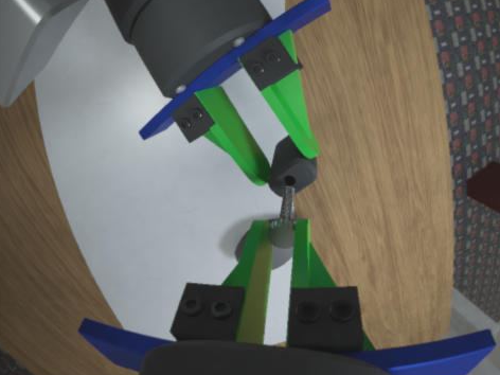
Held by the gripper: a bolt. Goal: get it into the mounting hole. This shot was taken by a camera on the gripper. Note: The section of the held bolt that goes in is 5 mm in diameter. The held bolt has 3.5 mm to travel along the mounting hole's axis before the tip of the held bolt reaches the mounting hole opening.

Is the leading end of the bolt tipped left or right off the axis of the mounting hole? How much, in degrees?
Right, 2 deg
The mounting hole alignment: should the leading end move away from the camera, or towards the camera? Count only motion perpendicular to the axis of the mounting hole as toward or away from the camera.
Towards
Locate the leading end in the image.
[289, 190]
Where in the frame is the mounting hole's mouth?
[289, 180]
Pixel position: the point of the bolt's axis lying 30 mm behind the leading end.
[283, 235]
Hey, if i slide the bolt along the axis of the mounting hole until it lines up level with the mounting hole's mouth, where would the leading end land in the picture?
[289, 186]
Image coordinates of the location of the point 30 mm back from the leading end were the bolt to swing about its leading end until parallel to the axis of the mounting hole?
[285, 235]
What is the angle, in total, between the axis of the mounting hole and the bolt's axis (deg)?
2 deg
